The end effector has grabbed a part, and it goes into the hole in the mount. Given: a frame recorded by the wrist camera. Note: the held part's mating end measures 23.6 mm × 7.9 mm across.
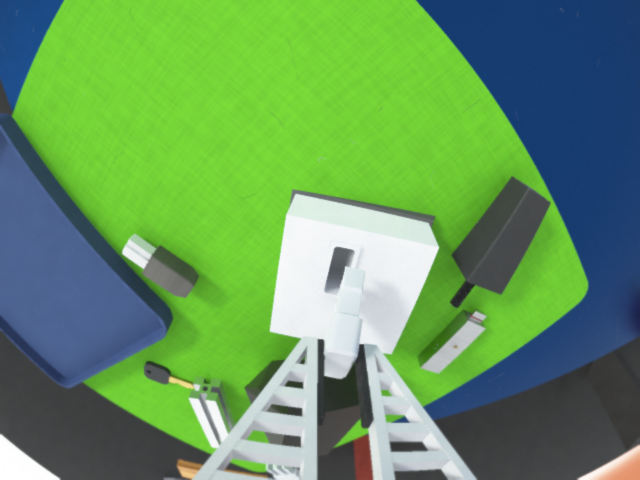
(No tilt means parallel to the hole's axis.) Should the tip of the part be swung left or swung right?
It should be swung left.

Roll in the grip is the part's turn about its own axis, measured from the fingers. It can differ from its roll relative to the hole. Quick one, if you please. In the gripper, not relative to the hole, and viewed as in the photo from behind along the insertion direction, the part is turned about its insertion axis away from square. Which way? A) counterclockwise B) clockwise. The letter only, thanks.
A

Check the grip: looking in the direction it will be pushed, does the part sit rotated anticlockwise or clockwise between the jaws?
It sits rotated anticlockwise between the jaws.

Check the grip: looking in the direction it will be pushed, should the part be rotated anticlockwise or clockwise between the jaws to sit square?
It should be rotated clockwise between the jaws.

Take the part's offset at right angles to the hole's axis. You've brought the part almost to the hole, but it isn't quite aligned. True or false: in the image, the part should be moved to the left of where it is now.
True

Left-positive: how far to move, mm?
5.2 mm

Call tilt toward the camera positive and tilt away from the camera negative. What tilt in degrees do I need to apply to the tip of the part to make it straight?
-20°

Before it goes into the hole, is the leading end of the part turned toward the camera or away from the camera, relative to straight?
toward

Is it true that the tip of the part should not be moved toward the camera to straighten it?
Yes
